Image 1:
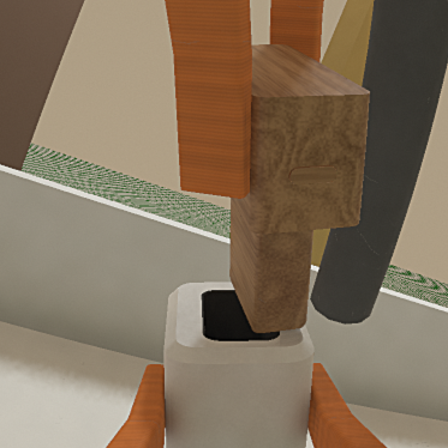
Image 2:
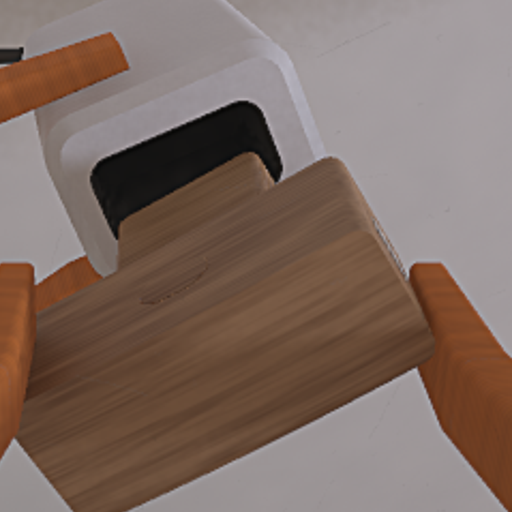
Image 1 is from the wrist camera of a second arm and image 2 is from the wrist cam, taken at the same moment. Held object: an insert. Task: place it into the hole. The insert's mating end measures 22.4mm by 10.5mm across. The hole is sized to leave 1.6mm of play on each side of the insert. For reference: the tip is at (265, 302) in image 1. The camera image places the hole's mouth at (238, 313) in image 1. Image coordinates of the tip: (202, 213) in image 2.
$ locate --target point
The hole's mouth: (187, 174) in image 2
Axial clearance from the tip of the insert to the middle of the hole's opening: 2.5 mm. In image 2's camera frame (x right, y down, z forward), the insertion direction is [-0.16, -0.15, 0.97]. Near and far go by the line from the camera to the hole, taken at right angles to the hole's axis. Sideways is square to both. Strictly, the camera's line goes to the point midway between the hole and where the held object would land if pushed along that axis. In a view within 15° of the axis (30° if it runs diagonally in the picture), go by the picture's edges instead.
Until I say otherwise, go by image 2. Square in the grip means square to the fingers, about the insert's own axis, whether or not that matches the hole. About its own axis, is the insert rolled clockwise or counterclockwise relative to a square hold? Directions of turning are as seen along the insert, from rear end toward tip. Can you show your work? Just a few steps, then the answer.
Across its tip, its midline runs from (137, 248) to (268, 177)
Square in the fingers, that would run from (127, 213) to (277, 213)
So it's rolled about 31° counterclockwise
So: Counterclockwise
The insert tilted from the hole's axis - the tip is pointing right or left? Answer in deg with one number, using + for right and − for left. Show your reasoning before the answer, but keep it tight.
Tip at (202, 213)
30 mm back along its center line: (212, 313)
If it were straight, that would be at (250, 300)
The difference has a component of 39.9 px left
At about 8.45 px/mm, that's 39.9 / 8.45 = 4.7 mm
Its rear end leans asin(4.7 / 30) = 9° that way, so its tip points right
So: 9
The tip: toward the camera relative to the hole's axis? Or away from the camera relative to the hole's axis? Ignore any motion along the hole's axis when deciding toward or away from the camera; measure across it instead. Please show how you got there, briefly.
Image 2: tip at (202, 213), hole at (187, 174)
Image 1: tip at (265, 302), hole at (238, 313)
Let g be the gap along the axis, d the offset away from image 2's camera, and s the offset to the right in image 2
s ≈ -0.9 mm
In image 2 it looks 5.9 mm out along the axis: 0.37 g + 0.93 d + 0.01 s = 5.9
In image 1 it looks 2.3 mm out along the axis: 0.92 g + 0.07 d + 0.38 s = 2.3
Solving: g = 2.5 mm, d = 5.4 mm
So: Away
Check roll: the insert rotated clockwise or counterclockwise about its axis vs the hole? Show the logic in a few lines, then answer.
Across its tip, its midline runs from (137, 248) to (268, 177)
Matched to the hole, that would run from (132, 239) to (273, 187)
So it's rolled about 9° counterclockwise
So: Counterclockwise
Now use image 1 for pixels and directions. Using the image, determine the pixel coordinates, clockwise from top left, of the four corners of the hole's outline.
(203, 290), (265, 290), (279, 339), (205, 340)
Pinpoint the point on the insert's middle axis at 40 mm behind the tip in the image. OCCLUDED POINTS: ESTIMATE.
(272, 105)
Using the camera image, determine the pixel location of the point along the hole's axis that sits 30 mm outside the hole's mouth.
(241, 165)
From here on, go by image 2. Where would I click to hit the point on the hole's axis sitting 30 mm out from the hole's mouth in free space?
(233, 254)
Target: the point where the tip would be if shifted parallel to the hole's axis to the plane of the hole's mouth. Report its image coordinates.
(199, 207)
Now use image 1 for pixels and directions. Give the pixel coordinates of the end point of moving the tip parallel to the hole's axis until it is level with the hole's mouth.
(265, 313)
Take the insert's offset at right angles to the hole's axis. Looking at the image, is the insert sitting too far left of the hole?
No
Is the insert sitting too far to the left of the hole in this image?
No
